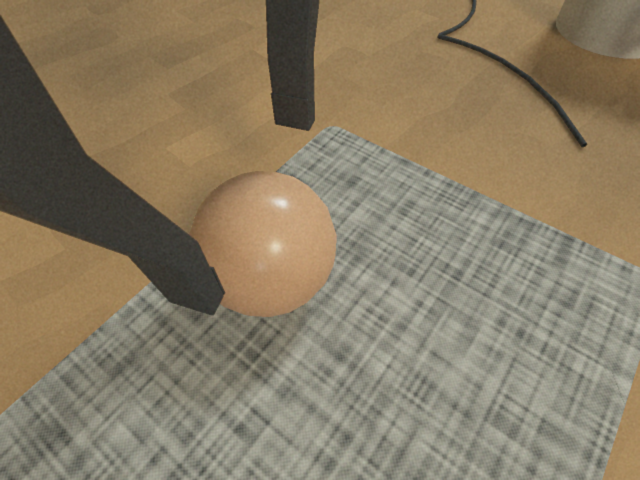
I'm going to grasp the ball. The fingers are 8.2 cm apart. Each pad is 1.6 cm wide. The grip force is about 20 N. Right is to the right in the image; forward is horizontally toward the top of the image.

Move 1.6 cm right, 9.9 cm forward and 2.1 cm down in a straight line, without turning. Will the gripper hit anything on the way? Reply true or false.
true
